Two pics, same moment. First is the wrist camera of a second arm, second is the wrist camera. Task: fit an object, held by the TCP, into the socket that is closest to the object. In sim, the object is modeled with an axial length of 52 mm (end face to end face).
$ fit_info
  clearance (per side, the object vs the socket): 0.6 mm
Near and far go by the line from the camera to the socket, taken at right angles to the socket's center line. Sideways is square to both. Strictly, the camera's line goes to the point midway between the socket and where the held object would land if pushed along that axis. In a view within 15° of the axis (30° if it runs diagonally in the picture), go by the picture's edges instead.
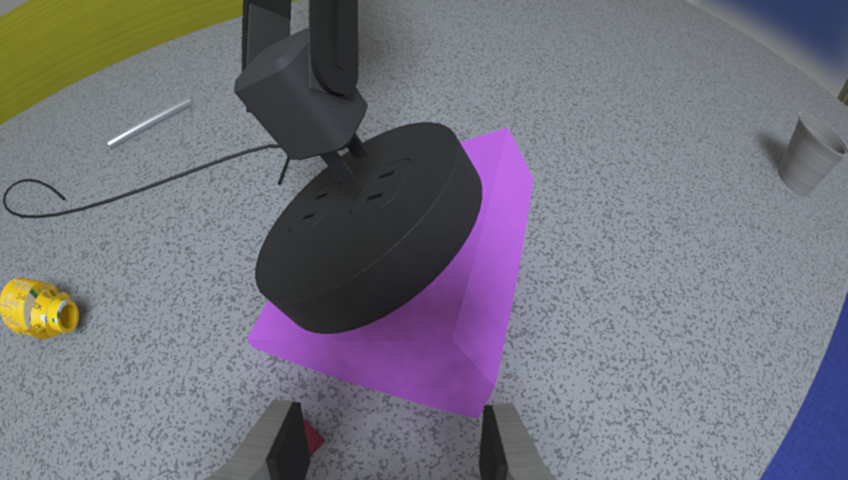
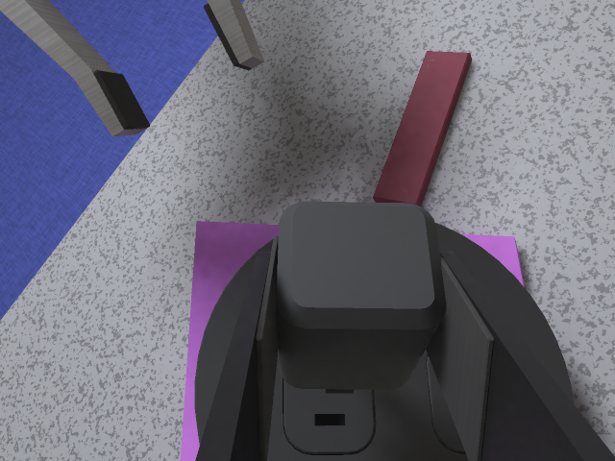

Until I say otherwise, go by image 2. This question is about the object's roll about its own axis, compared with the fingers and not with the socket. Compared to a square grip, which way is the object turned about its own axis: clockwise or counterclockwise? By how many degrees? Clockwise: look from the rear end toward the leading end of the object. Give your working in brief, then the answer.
Across its leading end, its midline runs from (324, 363) to (351, 363)
Square in the fingers, that would run from (324, 363) to (351, 363)
So it's rolled about 0°
Final answer: 0 degrees
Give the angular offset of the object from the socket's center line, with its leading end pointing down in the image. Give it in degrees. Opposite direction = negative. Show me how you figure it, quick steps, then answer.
Leading end at (338, 363)
50 mm back along its center line: (360, 259)
If it were straight, that would be at (401, 294)
The difference has a component of 34.4 px up in the image
At about 5.9 px/mm, that's 34.4 / 5.9 = 5.8 mm
Its rear end leans asin(5.8 / 50) = 7° that way, so its leading end points down in the image
Final answer: 7
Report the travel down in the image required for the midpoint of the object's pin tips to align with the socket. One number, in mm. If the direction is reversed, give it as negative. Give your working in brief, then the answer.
Leading end at (338, 363), socket at (329, 393)
Gap along the axis ≈ 12.4 mm
Pushed straight in, it lands at (328, 374)
Its miss has a component of 19.0 px up in the image
Scale that way ≈ 4.06 px/mm
Offset = 19.0 / 4.06 = 4.7 mm
Final answer: 4.7
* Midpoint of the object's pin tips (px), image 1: (357, 169)
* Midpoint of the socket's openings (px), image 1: (380, 185)
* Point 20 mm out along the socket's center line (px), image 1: (349, 145)
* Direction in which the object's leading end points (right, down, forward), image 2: [-0.03, 0.53, 0.85]
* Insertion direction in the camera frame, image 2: [-0.16, 0.42, 0.89]
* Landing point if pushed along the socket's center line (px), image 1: (376, 193)
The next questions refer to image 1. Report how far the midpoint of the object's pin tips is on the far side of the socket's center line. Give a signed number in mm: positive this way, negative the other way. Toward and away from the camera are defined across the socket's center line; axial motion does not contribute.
-3.5
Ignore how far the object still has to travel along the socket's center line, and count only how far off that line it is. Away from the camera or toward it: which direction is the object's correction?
Away from the camera.
